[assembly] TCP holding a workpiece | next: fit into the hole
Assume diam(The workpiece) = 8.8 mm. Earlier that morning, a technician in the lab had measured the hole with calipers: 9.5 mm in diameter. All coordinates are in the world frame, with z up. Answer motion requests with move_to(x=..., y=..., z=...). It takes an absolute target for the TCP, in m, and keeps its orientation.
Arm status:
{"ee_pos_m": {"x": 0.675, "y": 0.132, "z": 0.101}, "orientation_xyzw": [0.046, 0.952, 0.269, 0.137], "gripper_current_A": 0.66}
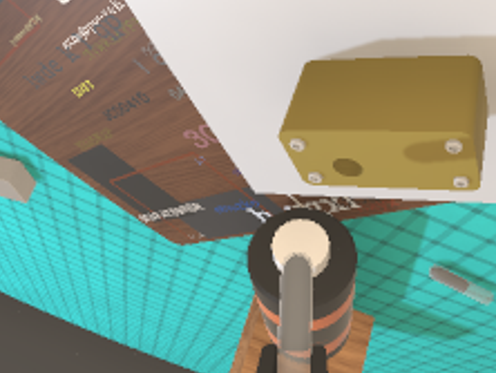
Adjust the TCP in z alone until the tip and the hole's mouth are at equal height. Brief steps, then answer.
Now at {"x": 0.675, "y": 0.132, "z": 0.101}
Move by {"x": 0.000, "y": 0.000, "z": -0.030}
x: 0.675 + 0.000 = 0.675
y: 0.132 + 0.000 = 0.132
z: 0.101 - 0.030 = 0.071
Answer: move_to(x=0.675, y=0.132, z=0.071)
